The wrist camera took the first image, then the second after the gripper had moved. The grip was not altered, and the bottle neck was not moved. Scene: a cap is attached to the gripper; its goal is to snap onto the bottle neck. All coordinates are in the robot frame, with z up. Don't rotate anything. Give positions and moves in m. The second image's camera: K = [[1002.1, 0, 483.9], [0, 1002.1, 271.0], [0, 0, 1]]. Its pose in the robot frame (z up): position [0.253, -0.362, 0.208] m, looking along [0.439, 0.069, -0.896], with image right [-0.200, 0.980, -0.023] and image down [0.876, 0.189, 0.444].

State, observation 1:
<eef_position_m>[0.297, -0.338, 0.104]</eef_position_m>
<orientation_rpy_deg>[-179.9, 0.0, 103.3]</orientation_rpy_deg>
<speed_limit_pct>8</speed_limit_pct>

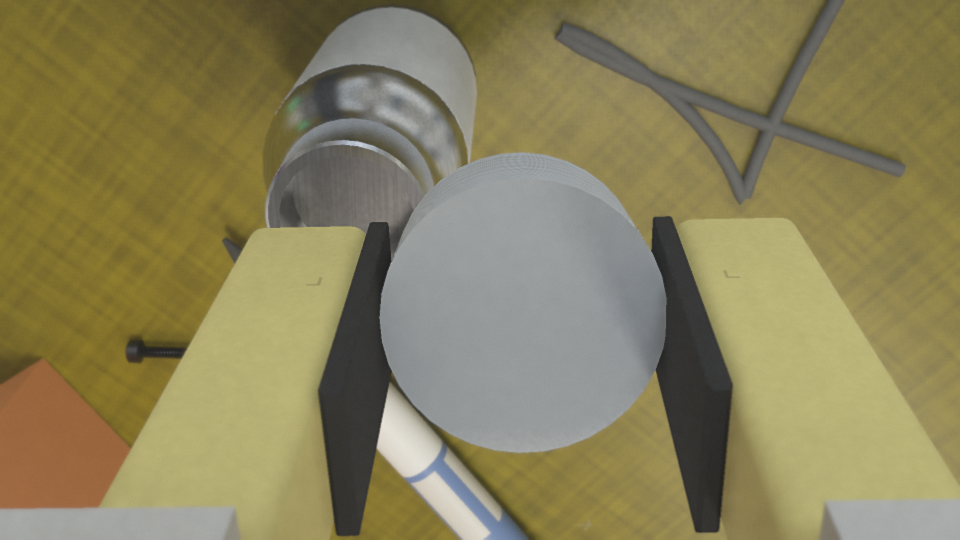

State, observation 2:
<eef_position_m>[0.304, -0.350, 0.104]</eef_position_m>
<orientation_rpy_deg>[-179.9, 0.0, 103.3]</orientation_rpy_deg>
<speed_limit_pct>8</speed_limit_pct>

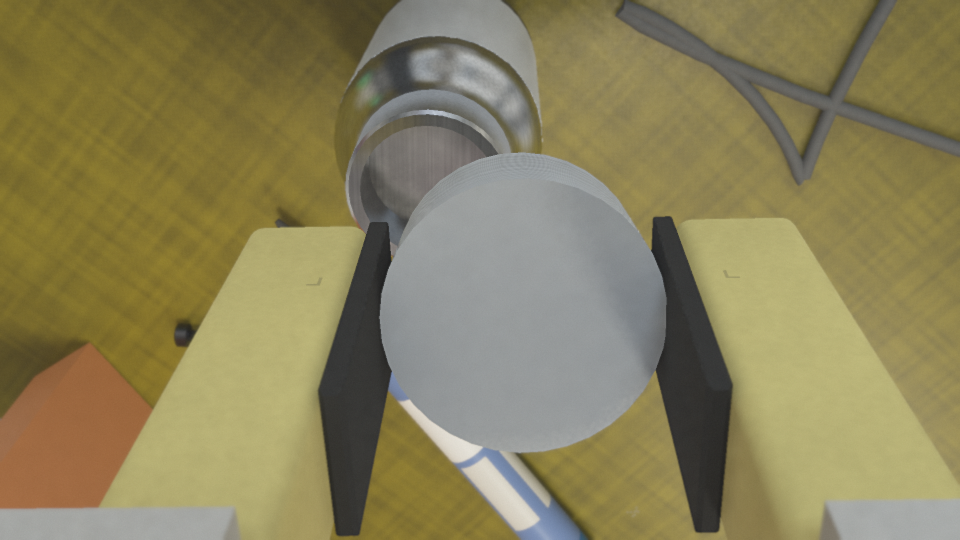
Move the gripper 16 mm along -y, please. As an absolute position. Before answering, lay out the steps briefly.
Now at [0.304, -0.350, 0.104]
Move by [0.000, -0.016, 0.000]
x: 0.304 + 0.000 = 0.304
y: -0.350 - 0.016 = -0.366
z: 0.104 + 0.000 = 0.104
Answer: [0.304, -0.366, 0.104]
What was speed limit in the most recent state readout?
8%
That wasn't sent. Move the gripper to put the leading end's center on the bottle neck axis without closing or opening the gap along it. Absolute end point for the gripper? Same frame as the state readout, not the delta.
[0.307, -0.363, 0.104]
